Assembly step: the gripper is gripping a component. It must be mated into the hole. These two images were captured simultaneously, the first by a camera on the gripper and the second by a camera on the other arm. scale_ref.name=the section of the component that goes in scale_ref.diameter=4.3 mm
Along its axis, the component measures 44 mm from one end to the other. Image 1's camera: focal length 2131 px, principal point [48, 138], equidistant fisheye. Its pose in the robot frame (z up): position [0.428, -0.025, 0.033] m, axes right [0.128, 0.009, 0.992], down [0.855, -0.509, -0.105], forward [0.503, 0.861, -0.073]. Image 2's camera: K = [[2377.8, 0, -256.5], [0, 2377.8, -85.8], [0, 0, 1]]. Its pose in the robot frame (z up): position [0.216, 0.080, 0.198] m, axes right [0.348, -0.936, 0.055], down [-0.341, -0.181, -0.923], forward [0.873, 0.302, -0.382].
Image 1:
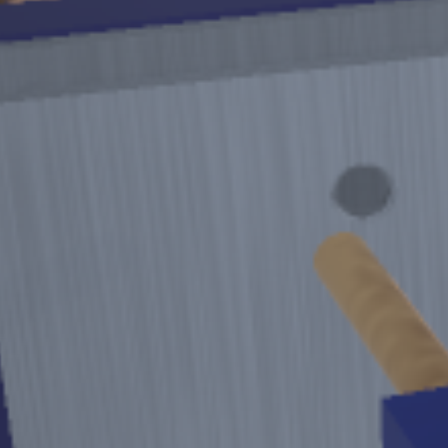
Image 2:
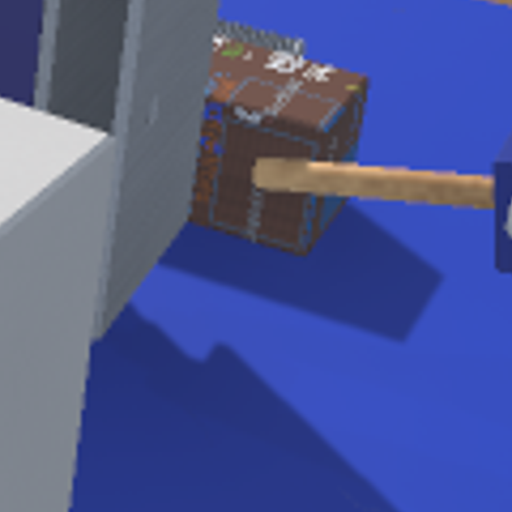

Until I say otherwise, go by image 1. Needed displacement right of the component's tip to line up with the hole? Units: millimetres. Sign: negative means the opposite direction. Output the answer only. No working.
2.9

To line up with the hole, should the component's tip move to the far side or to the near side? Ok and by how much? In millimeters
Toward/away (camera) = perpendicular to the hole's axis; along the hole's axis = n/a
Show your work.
Image 1: tip at [341, 258], hole at [363, 194]
Image 2: tip at [258, 172], hole at [152, 111]
Let g be the gap along the axis, d the offset away from image 1's camera, and s the offset to the right in image 1
s ≈ -2.9 mm
In image 1 it looks 4.2 mm out along the axis: 0.43 g + 0.9 d + 0.02 s = 4.2
In image 2 it looks 16.3 mm out along the axis: 0.97 g + 0.19 d - 0.14 s = 16.3
Solving: g = 17.1 mm, d = -3.4 mm
Final answer: 3.4 mm to the far side

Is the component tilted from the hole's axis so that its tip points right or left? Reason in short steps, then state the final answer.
Tip at [341, 258]
20 mm back along its center line: [429, 381]
If it were straight, that would be at [370, 393]
The difference has a component of 60.4 px right
At about 15.0 px/mm, that's 60.4 / 15.0 = 4.0 mm
Its tail end leans asin(4.0 / 20) = 12° that way, so its tip points left
Final answer: left

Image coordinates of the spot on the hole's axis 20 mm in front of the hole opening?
[392, 307]

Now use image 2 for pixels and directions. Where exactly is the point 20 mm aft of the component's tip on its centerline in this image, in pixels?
[403, 185]

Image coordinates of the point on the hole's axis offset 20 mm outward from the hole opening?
[289, 148]

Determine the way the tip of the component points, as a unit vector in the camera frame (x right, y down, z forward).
[-0.87, -0.03, 0.49]

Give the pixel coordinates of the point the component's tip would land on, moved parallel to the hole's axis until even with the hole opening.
[142, 140]

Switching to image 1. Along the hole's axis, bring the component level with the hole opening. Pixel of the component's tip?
[320, 165]
